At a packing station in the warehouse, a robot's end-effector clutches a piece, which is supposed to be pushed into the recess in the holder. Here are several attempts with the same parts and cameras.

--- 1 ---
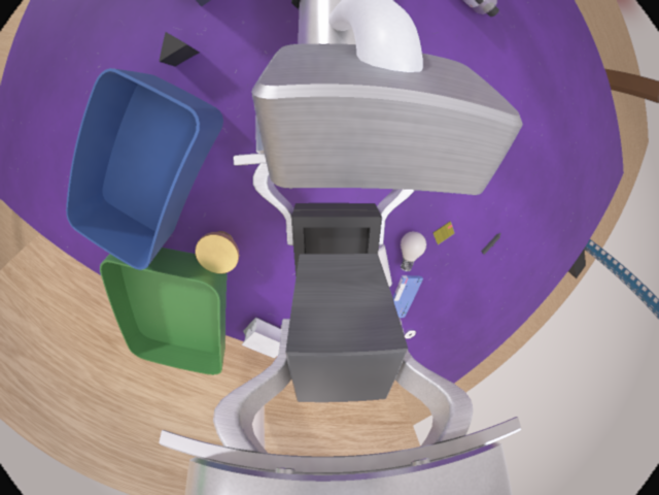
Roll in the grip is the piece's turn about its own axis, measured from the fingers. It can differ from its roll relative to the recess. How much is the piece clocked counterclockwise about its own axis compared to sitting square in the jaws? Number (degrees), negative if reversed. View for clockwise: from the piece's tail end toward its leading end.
0
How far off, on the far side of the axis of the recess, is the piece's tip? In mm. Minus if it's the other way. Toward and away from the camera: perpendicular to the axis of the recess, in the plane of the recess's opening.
0.0
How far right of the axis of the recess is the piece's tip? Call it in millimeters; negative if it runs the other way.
-0.1
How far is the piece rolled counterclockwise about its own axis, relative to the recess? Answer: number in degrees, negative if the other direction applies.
0
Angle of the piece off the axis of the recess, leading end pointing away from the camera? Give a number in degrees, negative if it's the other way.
0
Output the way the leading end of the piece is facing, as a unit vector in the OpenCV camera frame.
[-0.02, -0.51, 0.86]

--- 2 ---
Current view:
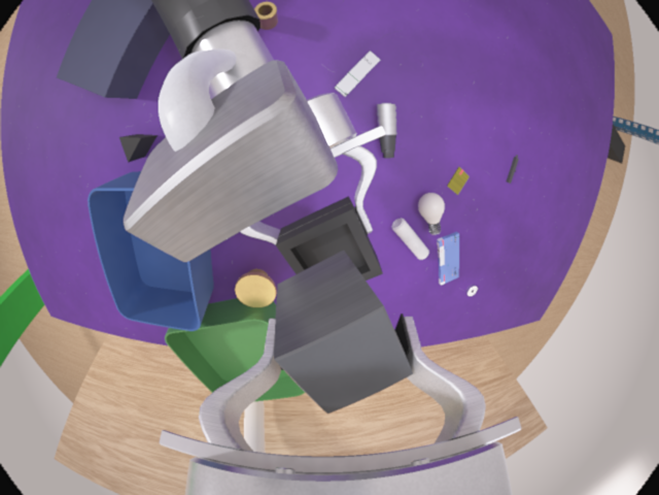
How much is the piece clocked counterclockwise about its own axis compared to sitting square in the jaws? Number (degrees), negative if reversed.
26
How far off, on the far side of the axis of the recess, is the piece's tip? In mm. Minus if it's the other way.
1.0
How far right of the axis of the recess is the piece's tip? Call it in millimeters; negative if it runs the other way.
-3.8
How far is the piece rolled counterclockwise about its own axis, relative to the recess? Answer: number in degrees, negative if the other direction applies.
-2
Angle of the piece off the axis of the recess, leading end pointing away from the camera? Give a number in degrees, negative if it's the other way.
14
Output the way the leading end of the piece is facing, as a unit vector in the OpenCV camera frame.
[-0.16, -0.29, 0.94]

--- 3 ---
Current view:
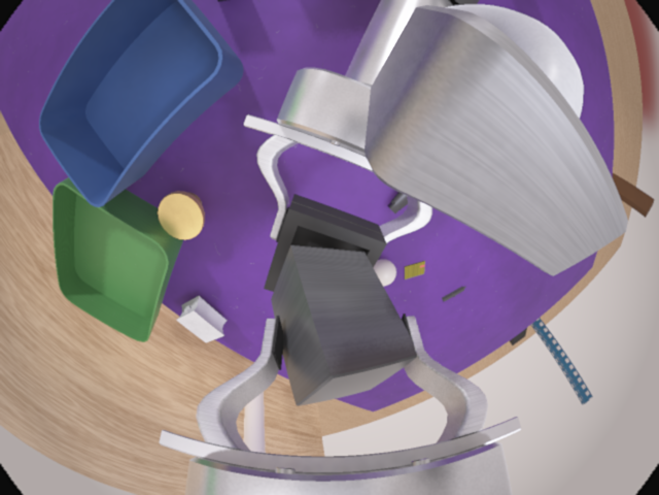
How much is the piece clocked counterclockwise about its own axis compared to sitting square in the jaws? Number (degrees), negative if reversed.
-23
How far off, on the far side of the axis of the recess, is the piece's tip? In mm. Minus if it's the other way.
-1.5
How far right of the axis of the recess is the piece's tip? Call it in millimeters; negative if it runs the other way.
-2.7
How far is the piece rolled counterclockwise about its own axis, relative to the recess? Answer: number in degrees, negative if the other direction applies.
1
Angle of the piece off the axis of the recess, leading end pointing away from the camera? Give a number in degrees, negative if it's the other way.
-14
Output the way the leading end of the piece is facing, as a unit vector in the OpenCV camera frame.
[-0.30, -0.68, 0.67]

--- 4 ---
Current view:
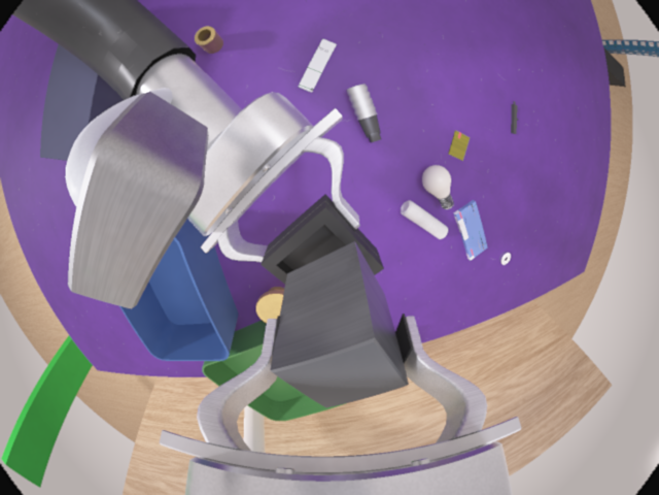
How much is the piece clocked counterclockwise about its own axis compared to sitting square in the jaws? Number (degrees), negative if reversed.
30
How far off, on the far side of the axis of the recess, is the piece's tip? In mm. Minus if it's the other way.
-1.2
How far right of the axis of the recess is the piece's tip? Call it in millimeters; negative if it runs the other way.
8.2
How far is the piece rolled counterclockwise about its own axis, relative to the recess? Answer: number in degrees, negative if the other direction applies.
-13
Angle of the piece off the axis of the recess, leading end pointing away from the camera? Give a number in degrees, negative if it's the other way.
0
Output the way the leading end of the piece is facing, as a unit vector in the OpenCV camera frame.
[-0.02, -0.51, 0.86]
